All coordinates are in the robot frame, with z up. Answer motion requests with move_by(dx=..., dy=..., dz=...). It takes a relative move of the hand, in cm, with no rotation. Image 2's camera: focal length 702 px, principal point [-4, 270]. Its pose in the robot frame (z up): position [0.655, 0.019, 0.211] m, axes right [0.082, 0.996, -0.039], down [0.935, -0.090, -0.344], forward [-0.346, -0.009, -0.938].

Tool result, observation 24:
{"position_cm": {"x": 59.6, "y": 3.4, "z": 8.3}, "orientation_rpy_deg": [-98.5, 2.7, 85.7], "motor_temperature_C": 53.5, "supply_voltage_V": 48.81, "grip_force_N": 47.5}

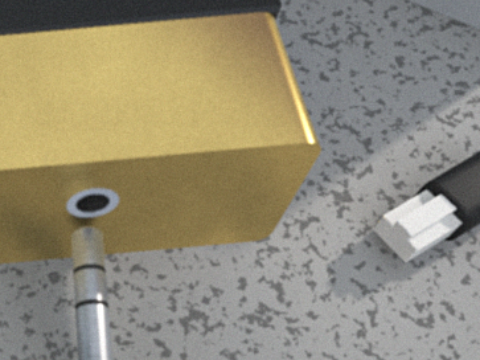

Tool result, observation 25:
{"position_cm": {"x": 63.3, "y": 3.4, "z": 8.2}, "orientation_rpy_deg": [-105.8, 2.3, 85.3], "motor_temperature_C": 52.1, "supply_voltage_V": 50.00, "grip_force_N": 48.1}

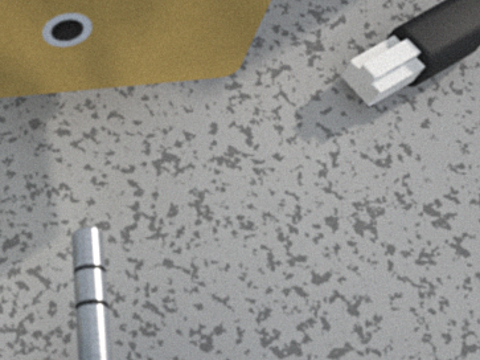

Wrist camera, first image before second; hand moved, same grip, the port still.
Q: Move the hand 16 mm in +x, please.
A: move_by(dx=1.6, dy=0.0, dz=0.0)
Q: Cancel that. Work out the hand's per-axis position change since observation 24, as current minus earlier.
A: {"x": 3.7, "y": 0.0, "z": -0.1}
